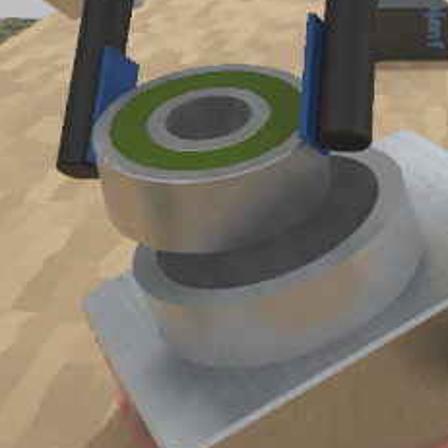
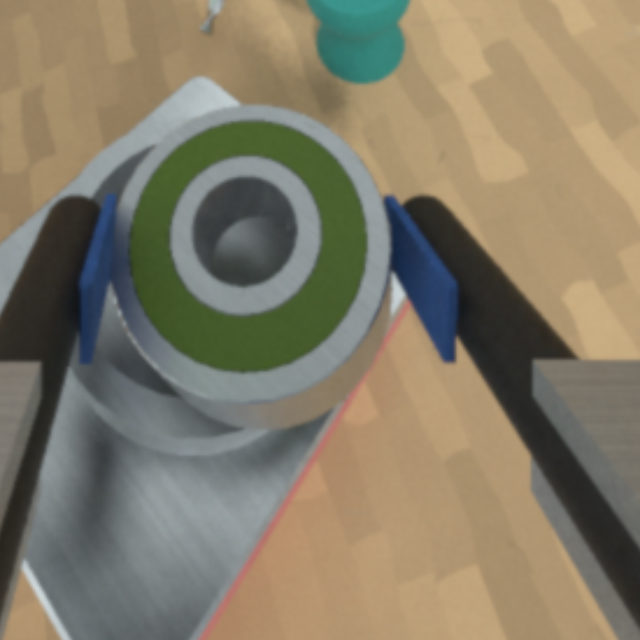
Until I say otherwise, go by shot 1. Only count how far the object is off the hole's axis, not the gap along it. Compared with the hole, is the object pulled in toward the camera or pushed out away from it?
Pushed out
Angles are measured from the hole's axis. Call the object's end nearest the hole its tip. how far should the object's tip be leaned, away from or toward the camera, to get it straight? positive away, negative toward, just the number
-8°
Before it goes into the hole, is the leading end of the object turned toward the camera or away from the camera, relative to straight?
away
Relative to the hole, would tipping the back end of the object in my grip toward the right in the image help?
No
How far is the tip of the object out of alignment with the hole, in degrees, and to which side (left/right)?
11 degrees, left
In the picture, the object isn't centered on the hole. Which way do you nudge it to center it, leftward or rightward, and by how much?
Rightward, 7 mm
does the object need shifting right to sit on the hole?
yes
